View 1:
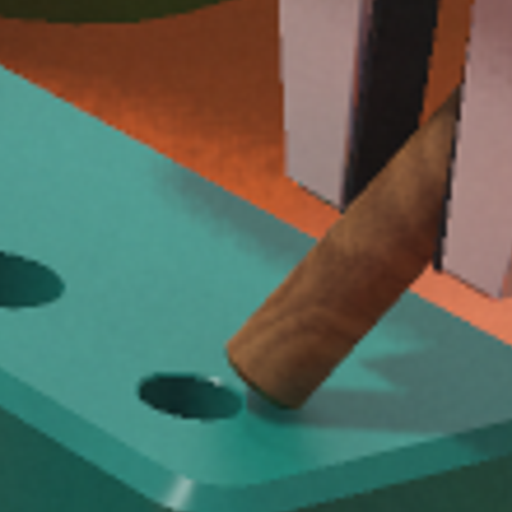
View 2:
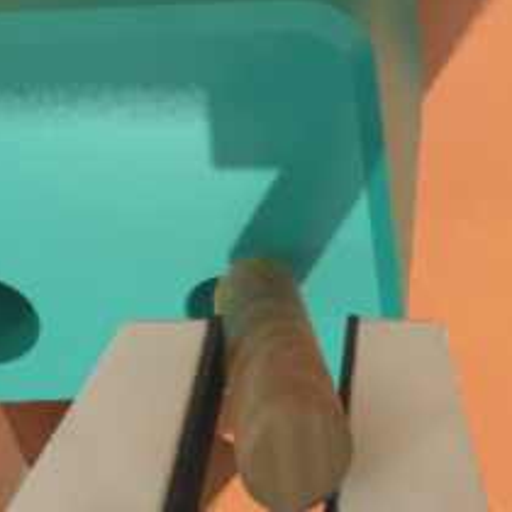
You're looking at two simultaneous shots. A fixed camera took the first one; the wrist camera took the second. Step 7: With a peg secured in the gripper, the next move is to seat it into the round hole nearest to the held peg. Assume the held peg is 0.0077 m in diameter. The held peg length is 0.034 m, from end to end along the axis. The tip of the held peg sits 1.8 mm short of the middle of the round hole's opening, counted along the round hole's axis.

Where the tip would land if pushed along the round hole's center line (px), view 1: (253, 403)
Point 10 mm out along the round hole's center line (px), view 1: (210, 280)
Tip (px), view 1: (257, 382)
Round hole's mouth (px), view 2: (230, 310)
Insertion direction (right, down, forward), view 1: [-0.08, 0.90, 0.43]
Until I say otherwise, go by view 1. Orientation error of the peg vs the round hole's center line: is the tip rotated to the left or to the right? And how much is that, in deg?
Left, 31 degrees
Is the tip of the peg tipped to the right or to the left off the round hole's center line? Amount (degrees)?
Left, 31 degrees
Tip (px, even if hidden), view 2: (255, 295)
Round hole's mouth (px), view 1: (191, 395)
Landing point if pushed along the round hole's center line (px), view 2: (259, 280)
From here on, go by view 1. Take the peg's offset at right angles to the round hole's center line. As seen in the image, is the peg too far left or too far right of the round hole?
Too far right
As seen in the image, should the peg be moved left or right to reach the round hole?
Left
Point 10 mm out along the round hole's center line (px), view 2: (209, 401)
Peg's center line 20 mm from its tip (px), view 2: (276, 376)
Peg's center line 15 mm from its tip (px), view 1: (384, 241)
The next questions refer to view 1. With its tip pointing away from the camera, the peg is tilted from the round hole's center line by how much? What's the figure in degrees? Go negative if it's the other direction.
-9
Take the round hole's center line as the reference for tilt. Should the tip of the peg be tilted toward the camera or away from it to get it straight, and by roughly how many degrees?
Away from the camera, 9°
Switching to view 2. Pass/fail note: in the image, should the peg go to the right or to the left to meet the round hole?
To the left
